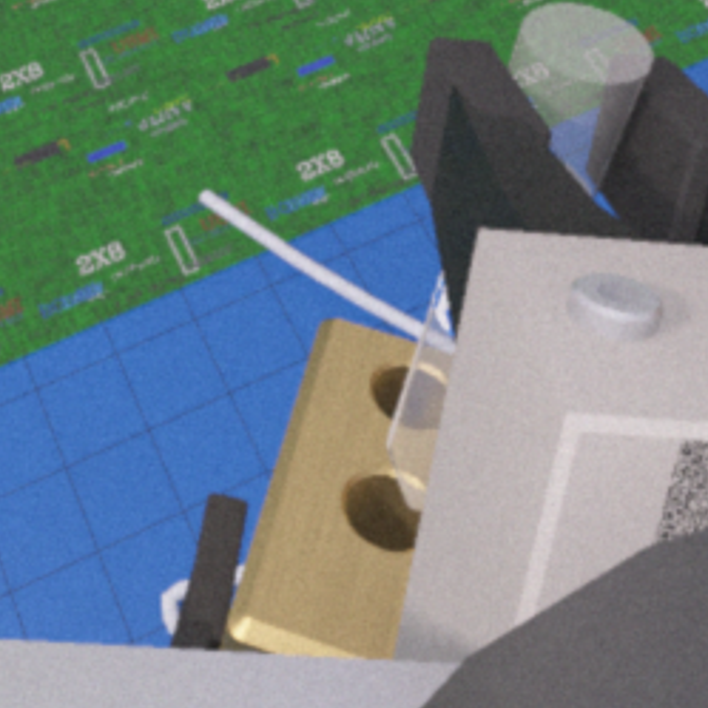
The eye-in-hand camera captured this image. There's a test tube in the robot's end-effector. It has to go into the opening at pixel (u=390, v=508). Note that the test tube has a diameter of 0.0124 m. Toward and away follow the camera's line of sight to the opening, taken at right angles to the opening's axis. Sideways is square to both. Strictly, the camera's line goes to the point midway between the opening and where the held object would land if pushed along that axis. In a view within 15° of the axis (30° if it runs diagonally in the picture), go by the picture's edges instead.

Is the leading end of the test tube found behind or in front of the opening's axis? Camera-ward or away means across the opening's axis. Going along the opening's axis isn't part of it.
In front
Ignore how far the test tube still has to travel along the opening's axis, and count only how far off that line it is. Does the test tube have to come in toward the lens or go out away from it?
out
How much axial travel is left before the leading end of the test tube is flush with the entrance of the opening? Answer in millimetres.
13.2 mm
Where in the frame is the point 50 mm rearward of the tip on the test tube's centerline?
(513, 240)
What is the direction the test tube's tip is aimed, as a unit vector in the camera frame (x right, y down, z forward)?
[-0.11, 0.76, 0.64]
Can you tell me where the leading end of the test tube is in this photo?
(416, 500)
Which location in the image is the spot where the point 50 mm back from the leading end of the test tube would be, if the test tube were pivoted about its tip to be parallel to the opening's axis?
(524, 219)
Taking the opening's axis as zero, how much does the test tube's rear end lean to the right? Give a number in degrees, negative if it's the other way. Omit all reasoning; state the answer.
0
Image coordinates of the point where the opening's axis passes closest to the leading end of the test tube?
(411, 450)
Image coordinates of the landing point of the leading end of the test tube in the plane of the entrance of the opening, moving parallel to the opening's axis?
(394, 559)
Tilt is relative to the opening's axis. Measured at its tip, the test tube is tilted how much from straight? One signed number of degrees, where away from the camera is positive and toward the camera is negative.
+5°
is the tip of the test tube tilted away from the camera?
yes
